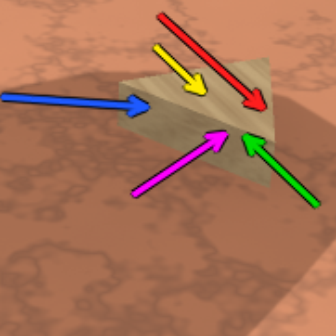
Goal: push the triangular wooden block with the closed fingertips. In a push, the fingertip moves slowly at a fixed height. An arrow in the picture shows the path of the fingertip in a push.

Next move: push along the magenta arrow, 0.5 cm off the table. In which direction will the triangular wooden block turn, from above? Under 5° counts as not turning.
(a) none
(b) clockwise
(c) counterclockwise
c
